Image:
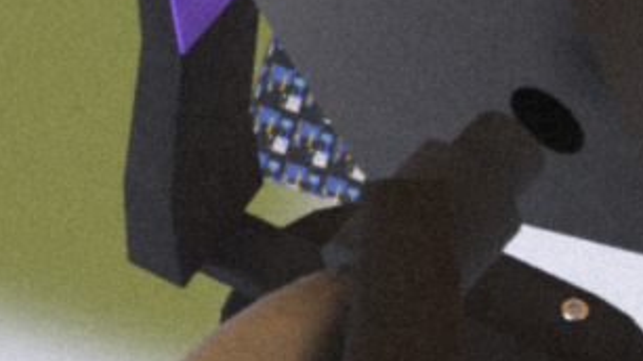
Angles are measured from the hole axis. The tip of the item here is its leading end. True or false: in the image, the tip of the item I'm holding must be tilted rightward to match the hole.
False
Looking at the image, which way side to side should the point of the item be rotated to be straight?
Left
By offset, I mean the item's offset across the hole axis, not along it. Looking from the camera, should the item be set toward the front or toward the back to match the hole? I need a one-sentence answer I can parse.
It should be set toward the back.
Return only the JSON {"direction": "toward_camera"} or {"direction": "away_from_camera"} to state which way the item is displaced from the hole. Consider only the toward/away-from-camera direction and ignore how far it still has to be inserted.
{"direction": "toward_camera"}
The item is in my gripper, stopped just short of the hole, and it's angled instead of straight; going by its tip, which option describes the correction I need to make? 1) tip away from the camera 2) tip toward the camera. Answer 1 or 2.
1
